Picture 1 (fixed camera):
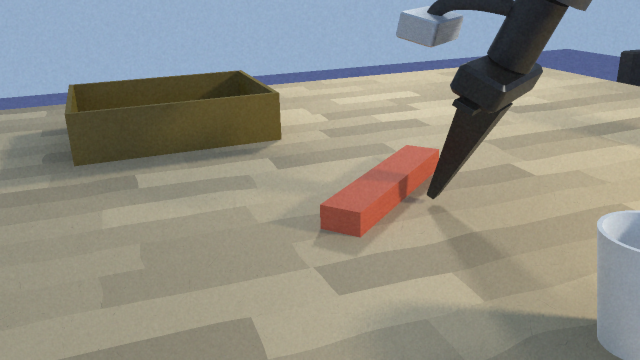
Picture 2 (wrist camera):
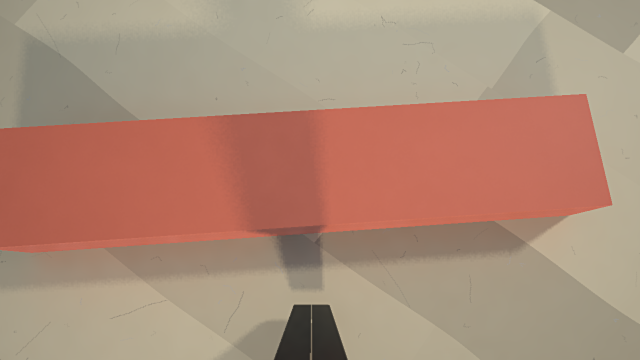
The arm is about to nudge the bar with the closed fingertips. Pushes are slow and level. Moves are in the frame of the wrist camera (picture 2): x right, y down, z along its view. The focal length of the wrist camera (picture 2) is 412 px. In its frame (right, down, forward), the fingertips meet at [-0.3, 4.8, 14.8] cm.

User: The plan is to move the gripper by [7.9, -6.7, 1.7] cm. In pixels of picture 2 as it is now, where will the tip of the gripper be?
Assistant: [509, 134]

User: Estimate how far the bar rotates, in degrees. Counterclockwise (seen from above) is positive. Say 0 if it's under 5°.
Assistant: 15

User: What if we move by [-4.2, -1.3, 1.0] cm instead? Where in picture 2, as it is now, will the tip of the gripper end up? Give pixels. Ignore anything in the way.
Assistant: [203, 271]

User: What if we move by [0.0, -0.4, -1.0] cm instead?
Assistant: [310, 311]
